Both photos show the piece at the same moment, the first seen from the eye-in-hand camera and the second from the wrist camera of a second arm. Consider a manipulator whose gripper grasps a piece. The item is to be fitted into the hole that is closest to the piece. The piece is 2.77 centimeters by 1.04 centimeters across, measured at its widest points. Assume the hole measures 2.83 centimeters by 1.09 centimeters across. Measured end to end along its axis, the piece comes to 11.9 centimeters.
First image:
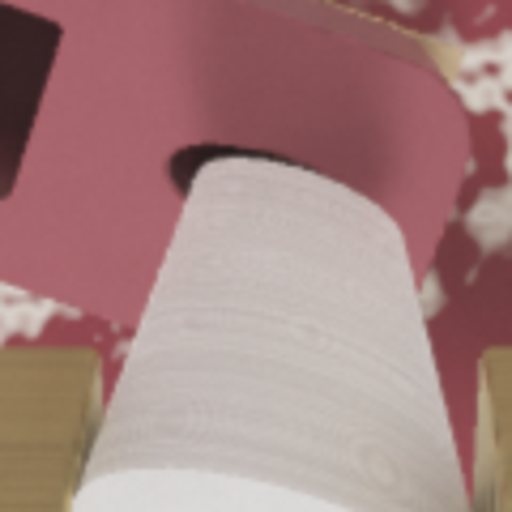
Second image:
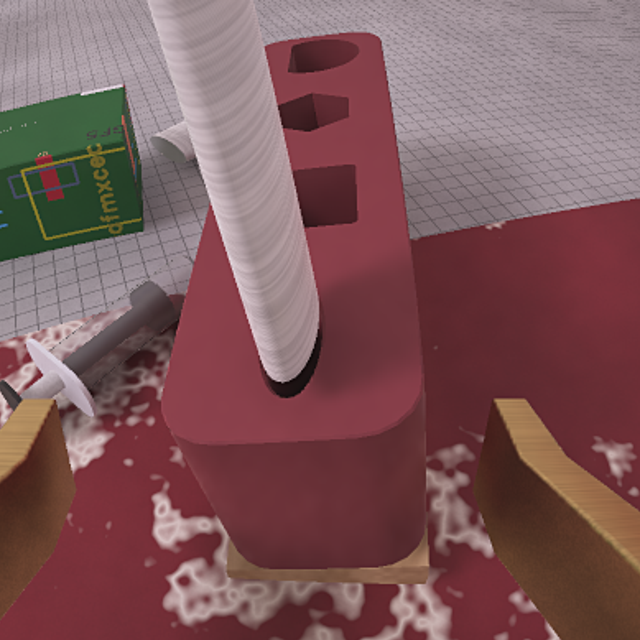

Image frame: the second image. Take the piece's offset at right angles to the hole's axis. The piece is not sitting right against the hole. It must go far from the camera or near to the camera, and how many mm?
Far from the camera, by 4.1 mm.
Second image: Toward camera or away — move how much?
4.1 mm away from the camera.
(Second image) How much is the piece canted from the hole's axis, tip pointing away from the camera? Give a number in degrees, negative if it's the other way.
0
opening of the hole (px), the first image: (269, 197)
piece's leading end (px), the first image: (300, 211)
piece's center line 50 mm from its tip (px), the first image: (296, 304)
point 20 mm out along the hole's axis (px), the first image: (265, 227)
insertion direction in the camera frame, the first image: [0.00, -0.25, 0.97]
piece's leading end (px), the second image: (288, 318)
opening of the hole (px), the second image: (292, 334)
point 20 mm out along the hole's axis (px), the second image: (270, 249)
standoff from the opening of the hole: 7.9 mm
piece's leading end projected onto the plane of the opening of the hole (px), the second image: (296, 350)
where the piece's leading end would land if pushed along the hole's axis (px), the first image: (300, 200)
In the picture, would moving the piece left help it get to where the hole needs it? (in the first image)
Yes
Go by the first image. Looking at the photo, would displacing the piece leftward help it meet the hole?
Yes
